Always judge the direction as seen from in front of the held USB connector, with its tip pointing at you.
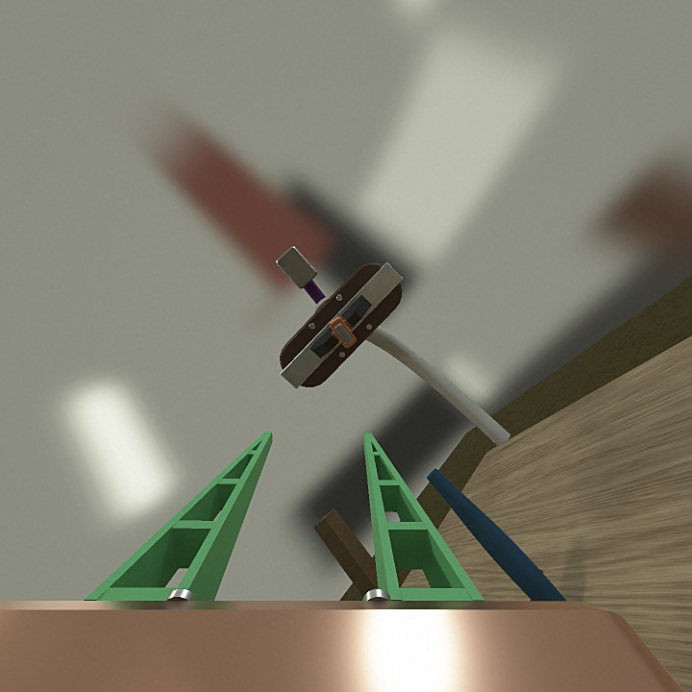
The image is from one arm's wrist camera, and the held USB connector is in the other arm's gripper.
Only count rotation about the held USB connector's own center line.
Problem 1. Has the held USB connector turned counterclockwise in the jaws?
No
